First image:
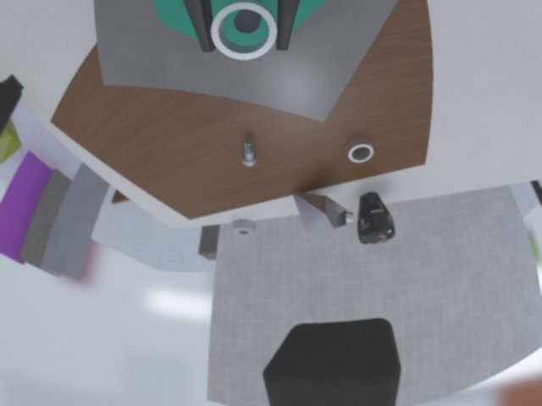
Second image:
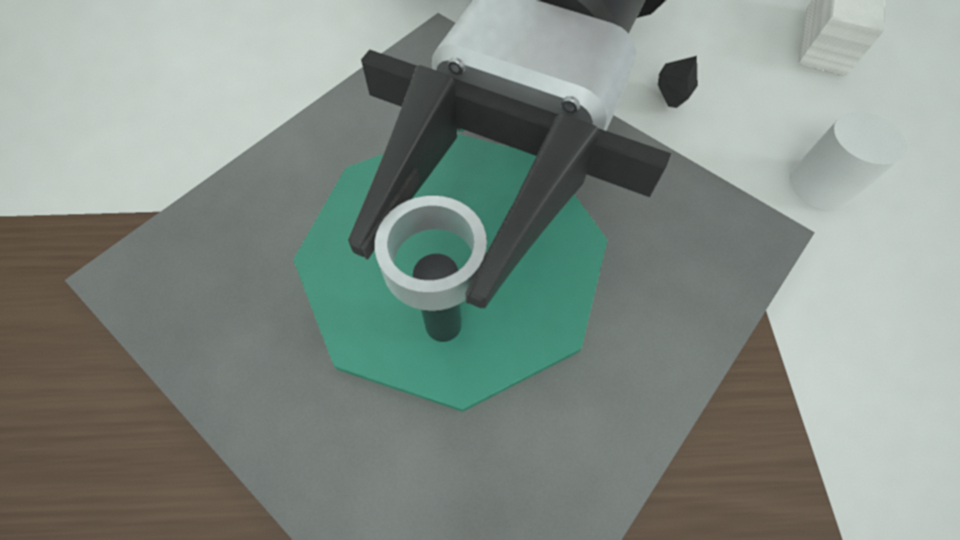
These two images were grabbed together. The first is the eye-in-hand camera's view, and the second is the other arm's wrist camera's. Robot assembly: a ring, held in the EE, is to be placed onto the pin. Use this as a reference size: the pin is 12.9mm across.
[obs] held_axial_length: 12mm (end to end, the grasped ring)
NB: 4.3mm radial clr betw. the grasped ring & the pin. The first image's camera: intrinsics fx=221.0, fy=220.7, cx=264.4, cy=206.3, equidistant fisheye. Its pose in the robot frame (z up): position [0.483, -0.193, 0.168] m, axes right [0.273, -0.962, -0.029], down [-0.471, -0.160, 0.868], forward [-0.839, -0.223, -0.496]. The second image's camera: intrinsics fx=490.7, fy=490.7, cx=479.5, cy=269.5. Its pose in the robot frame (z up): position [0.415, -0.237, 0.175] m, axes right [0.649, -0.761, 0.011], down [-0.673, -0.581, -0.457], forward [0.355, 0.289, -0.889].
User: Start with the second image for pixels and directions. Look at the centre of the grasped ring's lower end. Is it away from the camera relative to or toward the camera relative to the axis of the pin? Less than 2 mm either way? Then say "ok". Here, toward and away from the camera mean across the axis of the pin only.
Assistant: ok

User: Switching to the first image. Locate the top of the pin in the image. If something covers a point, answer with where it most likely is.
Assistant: [246, 22]

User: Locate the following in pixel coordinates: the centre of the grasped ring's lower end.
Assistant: [246, 26]

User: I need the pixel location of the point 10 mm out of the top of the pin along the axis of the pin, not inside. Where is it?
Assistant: [244, 26]

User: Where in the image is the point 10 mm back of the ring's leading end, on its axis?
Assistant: [243, 31]

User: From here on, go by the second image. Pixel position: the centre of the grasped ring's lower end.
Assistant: [434, 263]

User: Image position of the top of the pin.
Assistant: [435, 273]

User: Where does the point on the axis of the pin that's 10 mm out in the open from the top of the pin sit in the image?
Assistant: [433, 256]

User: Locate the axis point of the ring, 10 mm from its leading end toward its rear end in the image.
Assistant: [431, 244]

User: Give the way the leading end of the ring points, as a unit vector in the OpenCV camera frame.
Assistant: [-0.01, 0.46, 0.89]

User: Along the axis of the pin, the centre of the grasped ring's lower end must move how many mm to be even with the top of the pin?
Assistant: 7.3 mm

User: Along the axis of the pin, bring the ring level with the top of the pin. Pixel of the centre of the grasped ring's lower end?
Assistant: [436, 275]

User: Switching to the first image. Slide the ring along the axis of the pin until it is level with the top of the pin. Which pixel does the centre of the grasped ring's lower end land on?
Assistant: [247, 23]
